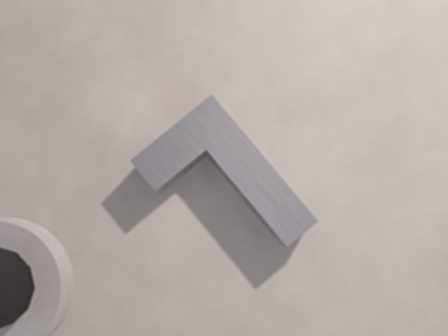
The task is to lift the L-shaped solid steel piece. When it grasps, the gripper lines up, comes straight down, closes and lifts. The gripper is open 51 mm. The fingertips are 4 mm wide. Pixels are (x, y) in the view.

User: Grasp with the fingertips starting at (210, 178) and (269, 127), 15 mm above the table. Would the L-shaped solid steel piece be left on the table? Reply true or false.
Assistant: false
